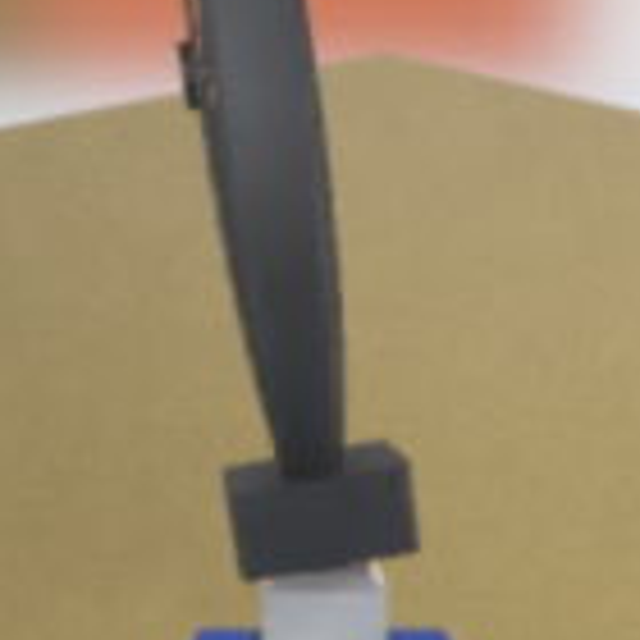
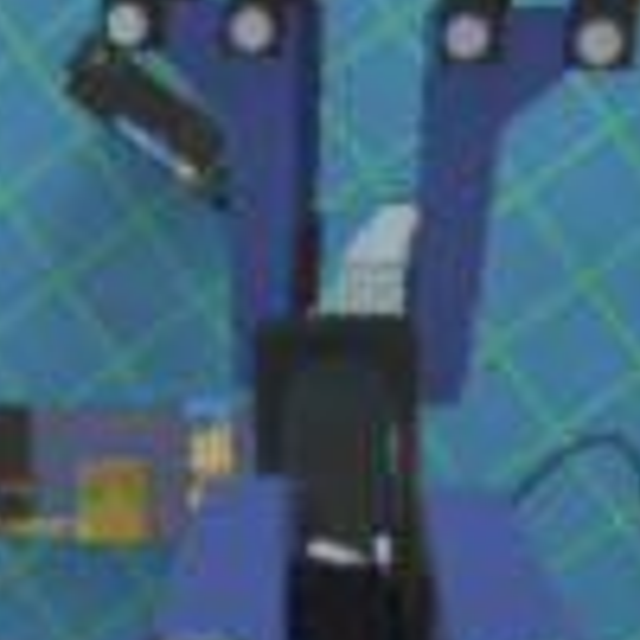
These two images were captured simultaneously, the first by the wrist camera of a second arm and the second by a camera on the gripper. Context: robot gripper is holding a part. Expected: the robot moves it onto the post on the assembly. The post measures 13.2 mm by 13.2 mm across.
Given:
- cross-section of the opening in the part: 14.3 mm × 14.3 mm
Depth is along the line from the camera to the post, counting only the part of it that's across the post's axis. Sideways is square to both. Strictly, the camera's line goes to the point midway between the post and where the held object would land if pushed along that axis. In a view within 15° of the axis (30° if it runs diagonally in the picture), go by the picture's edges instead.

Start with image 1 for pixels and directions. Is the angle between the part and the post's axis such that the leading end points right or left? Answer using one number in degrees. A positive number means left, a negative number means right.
-9
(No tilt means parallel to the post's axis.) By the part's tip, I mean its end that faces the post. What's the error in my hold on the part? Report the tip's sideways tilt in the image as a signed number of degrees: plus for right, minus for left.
9°
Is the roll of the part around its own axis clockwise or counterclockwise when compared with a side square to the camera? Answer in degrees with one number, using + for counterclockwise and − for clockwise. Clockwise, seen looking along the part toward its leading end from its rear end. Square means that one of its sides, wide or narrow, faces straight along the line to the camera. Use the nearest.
4
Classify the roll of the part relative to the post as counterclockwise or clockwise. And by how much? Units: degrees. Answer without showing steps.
Counterclockwise, 4 degrees
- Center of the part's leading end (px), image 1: [323, 548]
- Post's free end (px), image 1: [322, 562]
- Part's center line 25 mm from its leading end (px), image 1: [286, 309]
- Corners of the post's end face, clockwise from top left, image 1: [277, 551], [365, 551], [371, 574], [277, 574]
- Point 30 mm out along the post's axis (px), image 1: [327, 274]
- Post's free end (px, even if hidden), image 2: [335, 403]
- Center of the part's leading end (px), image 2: [334, 391]
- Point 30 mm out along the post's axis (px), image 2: [294, 473]
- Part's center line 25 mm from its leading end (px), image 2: [338, 452]
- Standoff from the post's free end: 2 mm
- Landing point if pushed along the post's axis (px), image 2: [336, 387]
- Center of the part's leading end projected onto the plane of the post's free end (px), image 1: [322, 567]
